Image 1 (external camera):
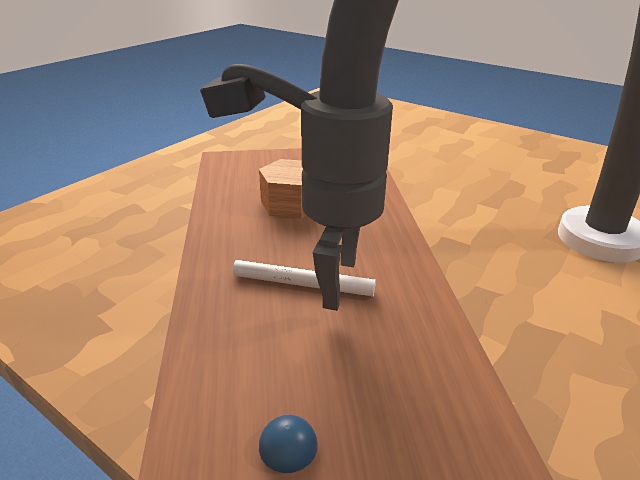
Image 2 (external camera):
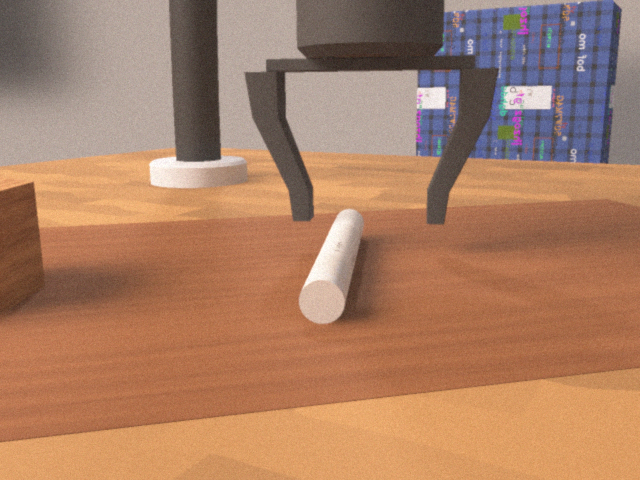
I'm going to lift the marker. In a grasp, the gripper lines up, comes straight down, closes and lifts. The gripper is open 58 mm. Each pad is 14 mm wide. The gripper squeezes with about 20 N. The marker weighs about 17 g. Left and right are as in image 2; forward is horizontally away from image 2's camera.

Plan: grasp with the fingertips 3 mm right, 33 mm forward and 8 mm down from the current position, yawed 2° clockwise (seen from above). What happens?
It's held firmly, and lifts cleanly.
